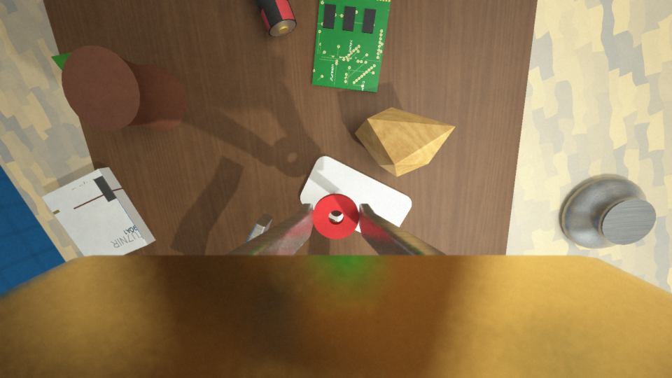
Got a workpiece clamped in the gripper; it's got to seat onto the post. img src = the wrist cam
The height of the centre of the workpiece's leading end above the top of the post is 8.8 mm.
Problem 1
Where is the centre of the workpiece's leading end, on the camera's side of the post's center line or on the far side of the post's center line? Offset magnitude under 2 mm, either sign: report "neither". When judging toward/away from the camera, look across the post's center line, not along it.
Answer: neither
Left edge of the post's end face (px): (330, 209)
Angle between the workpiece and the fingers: 0°
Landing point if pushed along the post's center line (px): (336, 210)
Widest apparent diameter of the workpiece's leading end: 45 px
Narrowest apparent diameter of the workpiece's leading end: 43 px
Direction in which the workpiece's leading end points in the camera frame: [0.00, -0.23, 0.97]

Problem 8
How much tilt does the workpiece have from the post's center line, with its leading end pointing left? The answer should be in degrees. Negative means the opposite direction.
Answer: 3
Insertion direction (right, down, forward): [0.05, -0.24, 0.97]
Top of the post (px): (336, 210)
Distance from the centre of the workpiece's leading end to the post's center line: 0.0 mm
